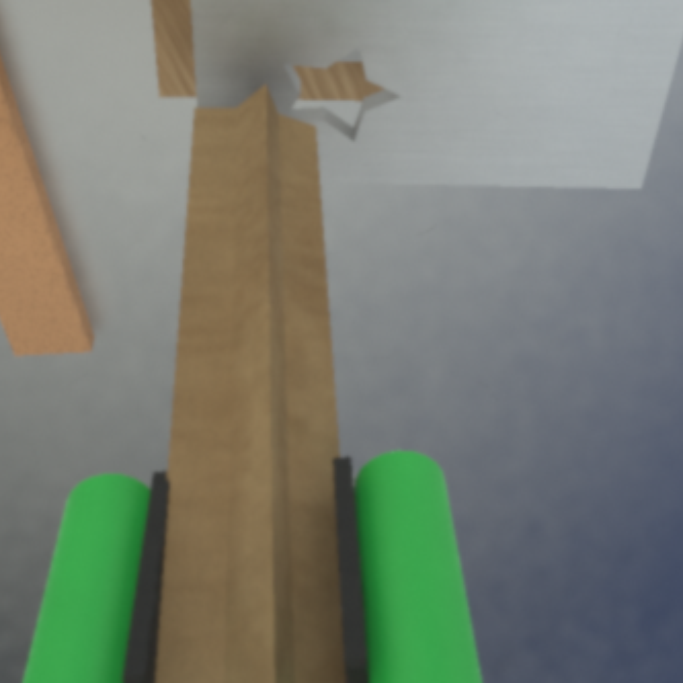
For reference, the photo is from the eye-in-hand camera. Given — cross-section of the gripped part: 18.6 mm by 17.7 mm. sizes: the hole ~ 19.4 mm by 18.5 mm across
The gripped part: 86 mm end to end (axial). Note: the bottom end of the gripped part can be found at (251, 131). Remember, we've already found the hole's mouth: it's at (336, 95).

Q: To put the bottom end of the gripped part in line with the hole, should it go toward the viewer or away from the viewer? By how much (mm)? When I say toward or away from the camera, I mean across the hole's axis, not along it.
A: 2.2 mm toward

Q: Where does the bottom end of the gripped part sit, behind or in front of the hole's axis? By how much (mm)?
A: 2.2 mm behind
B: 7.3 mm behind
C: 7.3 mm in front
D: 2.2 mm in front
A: A

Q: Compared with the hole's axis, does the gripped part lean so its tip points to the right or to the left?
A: Left

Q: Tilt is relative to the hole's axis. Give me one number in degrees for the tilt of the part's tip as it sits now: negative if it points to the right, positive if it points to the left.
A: +3°

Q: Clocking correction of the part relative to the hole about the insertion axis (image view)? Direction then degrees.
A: CW 5 deg

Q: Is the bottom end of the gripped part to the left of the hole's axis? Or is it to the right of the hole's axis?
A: Left

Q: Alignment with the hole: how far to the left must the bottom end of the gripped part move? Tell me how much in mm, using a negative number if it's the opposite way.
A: -12.8

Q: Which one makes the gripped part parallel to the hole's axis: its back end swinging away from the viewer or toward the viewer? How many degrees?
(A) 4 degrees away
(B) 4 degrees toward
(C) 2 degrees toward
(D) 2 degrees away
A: C

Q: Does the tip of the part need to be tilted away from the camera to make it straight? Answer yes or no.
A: yes
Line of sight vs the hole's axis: 41 degrees
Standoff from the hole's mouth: 6.3 mm
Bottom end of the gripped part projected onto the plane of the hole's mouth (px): (254, 103)
